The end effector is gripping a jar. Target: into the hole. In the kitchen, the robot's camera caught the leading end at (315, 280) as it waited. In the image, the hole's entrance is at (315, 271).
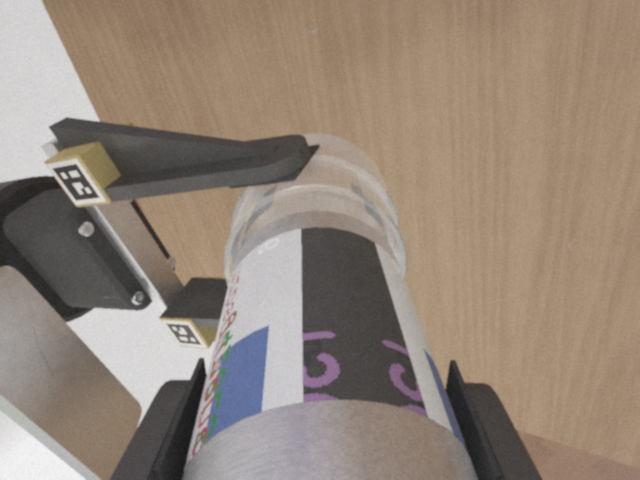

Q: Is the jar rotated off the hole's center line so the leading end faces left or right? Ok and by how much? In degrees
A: left, 1.9°

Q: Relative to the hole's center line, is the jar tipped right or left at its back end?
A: right

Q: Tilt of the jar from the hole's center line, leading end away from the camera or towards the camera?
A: towards

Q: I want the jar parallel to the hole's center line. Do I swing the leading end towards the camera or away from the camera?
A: away

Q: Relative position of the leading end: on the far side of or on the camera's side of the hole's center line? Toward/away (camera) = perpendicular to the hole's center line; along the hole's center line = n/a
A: camera's side

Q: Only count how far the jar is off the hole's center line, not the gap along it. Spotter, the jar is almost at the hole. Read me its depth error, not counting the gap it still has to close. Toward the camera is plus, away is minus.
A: +2.4 mm

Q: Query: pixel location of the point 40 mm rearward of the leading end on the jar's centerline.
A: (324, 426)

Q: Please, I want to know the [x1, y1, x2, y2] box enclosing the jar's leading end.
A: [241, 214, 389, 335]

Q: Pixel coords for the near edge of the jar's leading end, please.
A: (315, 214)

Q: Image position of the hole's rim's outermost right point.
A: (393, 270)

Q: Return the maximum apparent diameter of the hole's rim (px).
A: 157 px

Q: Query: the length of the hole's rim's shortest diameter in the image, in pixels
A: 133 px

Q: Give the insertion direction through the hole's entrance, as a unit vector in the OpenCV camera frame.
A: [-0.01, -0.46, 0.89]

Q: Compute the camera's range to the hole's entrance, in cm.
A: 11.1 cm

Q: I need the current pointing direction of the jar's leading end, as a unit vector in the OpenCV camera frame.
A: [-0.05, -0.50, 0.86]

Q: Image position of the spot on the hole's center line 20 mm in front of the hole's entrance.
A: (315, 319)

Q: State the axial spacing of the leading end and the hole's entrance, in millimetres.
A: 8.0 mm

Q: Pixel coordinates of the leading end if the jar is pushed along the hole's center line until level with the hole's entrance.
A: (315, 263)

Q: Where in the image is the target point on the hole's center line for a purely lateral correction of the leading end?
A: (315, 288)
